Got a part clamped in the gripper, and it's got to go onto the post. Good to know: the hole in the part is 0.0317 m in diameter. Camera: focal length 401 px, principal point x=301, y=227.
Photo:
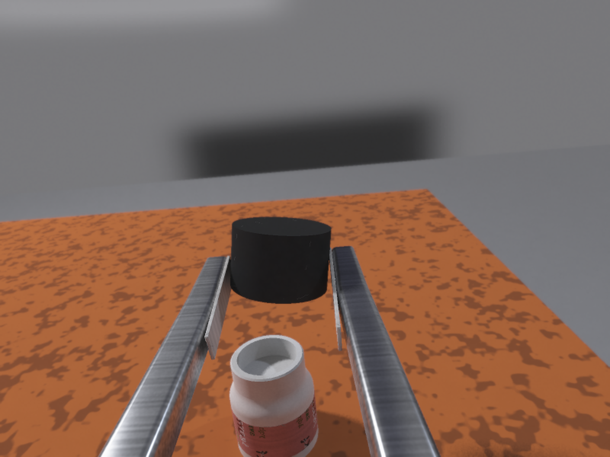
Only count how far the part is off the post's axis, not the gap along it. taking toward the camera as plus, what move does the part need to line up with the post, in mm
-3.9 mm
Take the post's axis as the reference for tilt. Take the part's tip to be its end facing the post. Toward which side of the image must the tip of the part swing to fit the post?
Right
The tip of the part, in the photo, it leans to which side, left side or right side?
left
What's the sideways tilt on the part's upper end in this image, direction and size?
Right, 10°
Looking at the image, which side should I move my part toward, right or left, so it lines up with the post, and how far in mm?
Left, 8.2 mm
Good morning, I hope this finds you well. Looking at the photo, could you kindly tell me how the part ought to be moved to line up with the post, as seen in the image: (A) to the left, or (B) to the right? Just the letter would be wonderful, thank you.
A
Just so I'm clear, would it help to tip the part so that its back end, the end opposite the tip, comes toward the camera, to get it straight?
Yes
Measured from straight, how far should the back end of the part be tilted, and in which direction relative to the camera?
6°, toward the camera
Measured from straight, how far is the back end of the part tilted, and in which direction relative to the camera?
6°, away from the camera
